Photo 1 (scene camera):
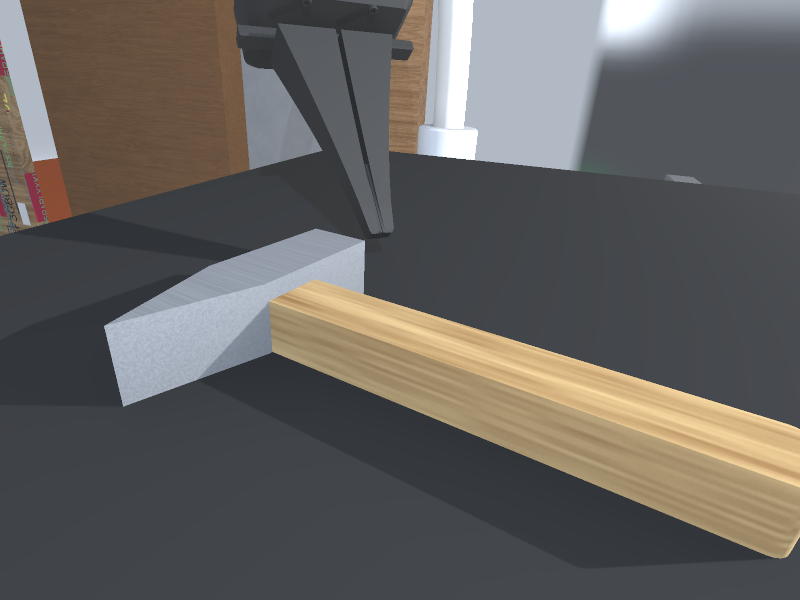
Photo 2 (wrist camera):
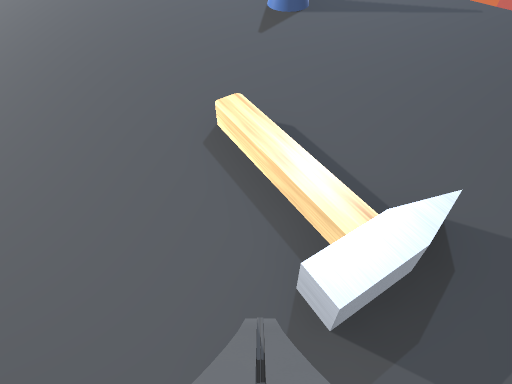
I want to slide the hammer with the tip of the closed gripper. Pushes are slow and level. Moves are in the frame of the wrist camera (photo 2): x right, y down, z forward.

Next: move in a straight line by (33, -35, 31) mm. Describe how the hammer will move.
It slides, and turns clockwise by about 20° (seen from above).

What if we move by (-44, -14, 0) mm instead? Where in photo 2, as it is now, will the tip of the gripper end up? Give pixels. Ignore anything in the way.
(157, 292)

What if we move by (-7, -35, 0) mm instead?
(243, 244)

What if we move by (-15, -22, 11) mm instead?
(227, 269)
